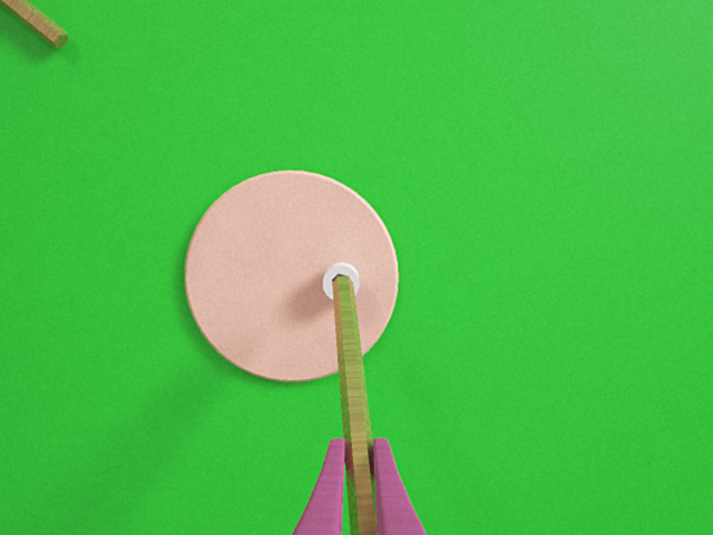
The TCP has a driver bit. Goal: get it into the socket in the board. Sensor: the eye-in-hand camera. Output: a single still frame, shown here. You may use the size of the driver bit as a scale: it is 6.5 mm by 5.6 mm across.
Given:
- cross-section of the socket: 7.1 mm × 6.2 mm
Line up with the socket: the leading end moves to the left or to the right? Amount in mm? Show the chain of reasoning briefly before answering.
Leading end at x=342, y=282, socket at x=341, y=283
Gap along the axis ≈ 13.3 mm
Pushed straight in, it lands at x=343, y=276
Its miss has a component of 1.8 px to the right
Scale that way ≈ 3.05 px/mm
Offset = 1.8 / 3.05 = 0.6 mm
Final answer: 0.6 mm left
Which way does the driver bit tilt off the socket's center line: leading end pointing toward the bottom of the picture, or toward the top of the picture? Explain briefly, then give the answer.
Leading end at x=342, y=282
50 mm back along its center line: x=356, y=422
If it were straight, that would be at x=341, y=316
The difference has a component of 117.1 px toward the bottom of the picture
At about 4.38 px/mm, that's 117.1 / 4.38 = 26.7 mm
Its tail end leans asin(26.7 / 50) = 32° that way, so its leading end points toward the top of the picture
Final answer: Up
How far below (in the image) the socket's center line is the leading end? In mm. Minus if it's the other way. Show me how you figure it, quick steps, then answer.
Leading end at x=342, y=282, socket at x=341, y=283
Gap along the axis ≈ 13.3 mm
Pushed straight in, it lands at x=343, y=276
Its miss has a component of 7.2 px toward the top of the picture
Scale that way ≈ 3.02 px/mm
Offset = 7.2 / 3.02 = 2.4 mm
Final answer: -2.4
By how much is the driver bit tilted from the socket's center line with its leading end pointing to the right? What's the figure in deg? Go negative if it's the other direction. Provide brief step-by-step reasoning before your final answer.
Leading end at x=342, y=282
50 mm back along its center line: x=356, y=422
If it were straight, that would be at x=341, y=316
The difference has a component of 15.0 px to the right
At about 4.51 px/mm, that's 15.0 / 4.51 = 3.3 mm
Its tail end leans asin(3.3 / 50) = 4° that way, so its leading end points to the left
Final answer: -4
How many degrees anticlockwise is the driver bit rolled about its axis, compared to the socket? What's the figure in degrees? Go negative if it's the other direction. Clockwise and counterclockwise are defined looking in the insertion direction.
15
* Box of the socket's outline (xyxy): [331, 273, 351, 293]
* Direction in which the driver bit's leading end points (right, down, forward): [-0.08, -0.63, 0.77]
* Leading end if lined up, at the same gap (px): x=340, y=290
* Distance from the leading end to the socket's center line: 2.4 mm
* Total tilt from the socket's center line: 33 degrees
